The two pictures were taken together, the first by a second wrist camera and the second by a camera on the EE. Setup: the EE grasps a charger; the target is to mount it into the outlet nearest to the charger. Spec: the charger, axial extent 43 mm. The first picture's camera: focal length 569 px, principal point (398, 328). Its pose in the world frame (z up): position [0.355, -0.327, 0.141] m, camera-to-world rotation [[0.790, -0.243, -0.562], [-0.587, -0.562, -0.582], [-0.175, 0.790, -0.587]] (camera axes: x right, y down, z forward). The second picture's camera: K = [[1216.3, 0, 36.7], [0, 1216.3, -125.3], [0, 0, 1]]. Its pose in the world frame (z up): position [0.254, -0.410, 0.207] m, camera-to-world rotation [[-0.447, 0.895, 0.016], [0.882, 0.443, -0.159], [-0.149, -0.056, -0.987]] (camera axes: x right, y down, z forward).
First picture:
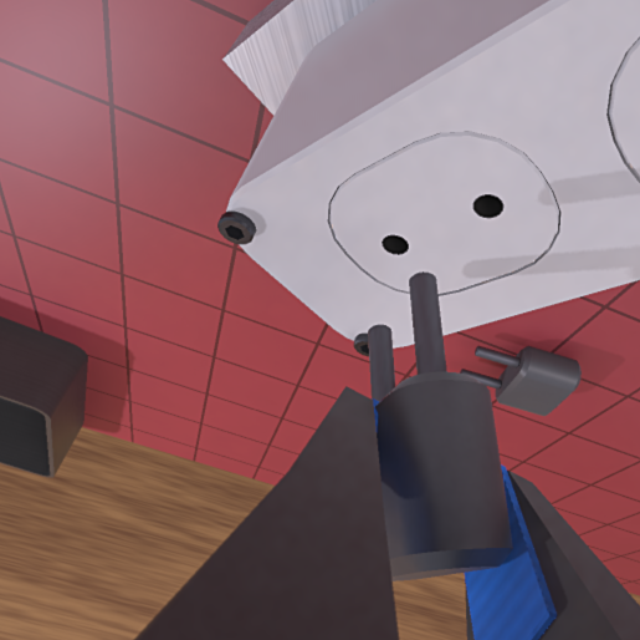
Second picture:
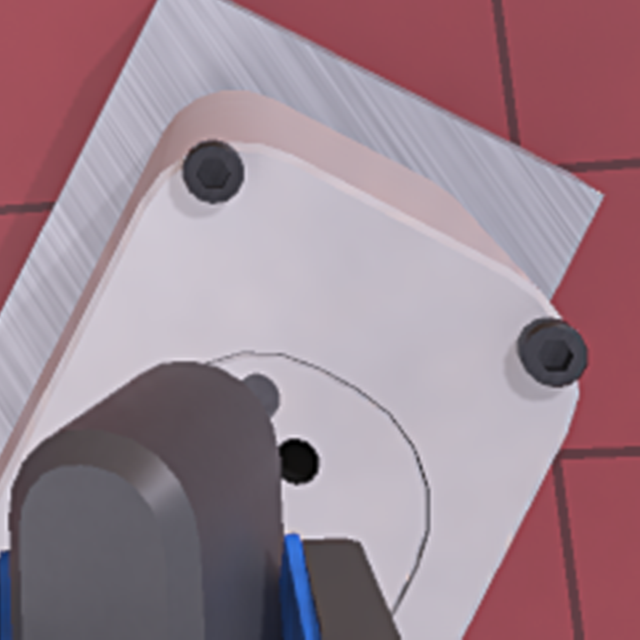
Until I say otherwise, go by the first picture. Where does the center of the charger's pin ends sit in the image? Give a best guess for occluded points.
(399, 304)
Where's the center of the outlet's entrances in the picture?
(439, 226)
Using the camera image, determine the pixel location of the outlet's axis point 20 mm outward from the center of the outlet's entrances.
(421, 318)
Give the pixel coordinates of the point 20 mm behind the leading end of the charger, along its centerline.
(408, 417)
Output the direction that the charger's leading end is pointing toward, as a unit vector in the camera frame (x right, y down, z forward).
[-0.07, -0.90, 0.43]
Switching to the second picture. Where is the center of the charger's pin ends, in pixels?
(266, 495)
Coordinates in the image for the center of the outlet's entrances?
(257, 539)
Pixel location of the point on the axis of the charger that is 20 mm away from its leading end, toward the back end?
(202, 574)
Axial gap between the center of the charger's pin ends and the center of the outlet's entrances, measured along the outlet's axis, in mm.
11.3 mm
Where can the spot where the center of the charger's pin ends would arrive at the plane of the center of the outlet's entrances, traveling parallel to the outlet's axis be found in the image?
(262, 448)
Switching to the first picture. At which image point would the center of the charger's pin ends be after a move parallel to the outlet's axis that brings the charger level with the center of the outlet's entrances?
(410, 257)
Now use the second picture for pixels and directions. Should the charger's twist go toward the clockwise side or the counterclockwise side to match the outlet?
clockwise
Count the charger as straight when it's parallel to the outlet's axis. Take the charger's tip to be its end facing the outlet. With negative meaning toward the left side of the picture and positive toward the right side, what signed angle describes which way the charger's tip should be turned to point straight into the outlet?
-17°
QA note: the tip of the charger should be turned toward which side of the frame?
Left
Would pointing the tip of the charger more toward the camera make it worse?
No
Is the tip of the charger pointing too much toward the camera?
No
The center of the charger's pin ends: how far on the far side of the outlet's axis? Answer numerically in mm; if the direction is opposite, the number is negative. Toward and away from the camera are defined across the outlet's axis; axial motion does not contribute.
-9.6
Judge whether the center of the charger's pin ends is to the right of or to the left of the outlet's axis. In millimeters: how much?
1.2 mm right
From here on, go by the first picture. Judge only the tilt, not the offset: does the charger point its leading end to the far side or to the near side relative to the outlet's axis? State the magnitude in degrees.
10° to the near side
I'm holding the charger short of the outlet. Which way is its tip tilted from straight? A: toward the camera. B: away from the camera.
A
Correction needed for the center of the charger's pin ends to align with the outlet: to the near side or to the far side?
near side
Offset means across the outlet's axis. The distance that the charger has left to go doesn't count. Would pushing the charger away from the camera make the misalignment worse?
Yes
